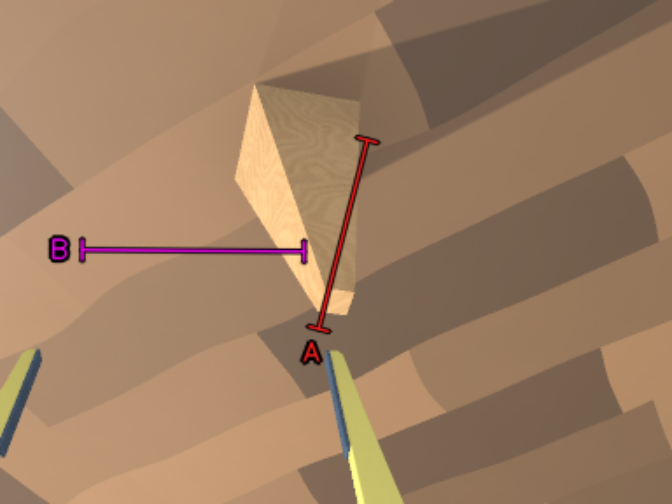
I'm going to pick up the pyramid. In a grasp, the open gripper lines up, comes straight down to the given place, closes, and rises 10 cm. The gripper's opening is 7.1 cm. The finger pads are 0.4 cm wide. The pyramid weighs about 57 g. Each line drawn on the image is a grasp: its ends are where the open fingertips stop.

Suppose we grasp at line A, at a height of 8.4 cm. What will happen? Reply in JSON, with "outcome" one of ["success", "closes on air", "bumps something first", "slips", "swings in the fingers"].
{"outcome": "success"}
